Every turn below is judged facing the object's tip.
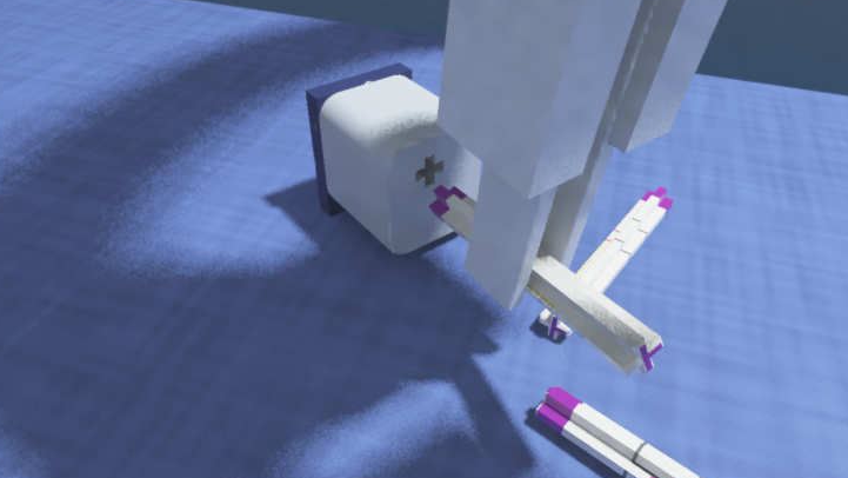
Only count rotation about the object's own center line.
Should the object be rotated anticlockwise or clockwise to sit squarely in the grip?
Anticlockwise
